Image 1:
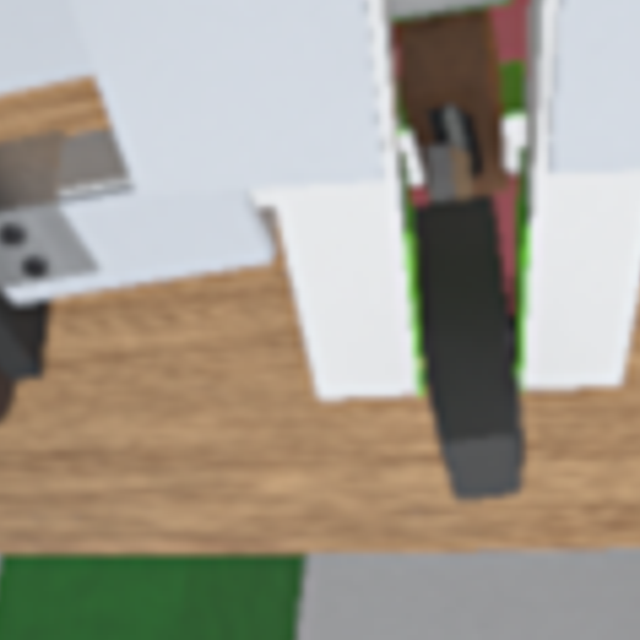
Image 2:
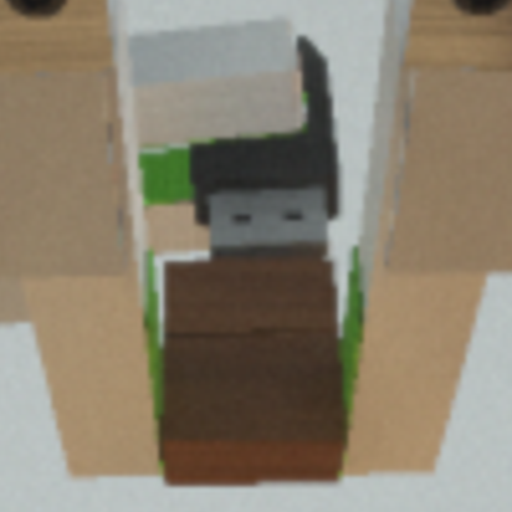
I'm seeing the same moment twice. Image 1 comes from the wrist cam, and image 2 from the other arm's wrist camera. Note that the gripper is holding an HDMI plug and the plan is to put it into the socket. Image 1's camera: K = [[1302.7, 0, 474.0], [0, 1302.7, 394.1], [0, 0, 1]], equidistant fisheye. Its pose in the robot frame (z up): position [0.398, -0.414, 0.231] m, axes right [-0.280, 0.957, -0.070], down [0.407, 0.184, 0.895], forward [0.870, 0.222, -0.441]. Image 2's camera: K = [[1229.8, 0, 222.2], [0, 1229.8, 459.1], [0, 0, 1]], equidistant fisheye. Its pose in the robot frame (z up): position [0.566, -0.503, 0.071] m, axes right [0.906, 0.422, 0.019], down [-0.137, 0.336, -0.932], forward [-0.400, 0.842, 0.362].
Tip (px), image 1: (451, 182)
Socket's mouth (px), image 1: (457, 146)
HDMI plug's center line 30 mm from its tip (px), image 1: (477, 411)
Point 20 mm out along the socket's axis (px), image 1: (465, 292)
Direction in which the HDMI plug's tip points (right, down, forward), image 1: [-0.10, -0.86, 0.49]
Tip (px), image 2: (269, 257)
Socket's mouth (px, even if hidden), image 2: (249, 284)
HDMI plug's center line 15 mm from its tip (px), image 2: (265, 167)
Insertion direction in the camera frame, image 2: [0.00, 0.88, -0.47]
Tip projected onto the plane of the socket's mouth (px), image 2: (270, 278)
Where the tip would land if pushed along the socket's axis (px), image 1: (450, 161)
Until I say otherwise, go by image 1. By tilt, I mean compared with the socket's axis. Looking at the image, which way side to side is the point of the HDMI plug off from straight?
Left
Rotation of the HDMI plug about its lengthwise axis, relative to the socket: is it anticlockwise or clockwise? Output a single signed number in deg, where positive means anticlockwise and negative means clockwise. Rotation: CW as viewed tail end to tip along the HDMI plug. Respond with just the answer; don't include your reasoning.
-3
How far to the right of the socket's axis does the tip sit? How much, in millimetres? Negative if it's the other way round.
-0.9
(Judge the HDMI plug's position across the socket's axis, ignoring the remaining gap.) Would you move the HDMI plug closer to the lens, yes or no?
Yes
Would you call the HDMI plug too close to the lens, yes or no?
No
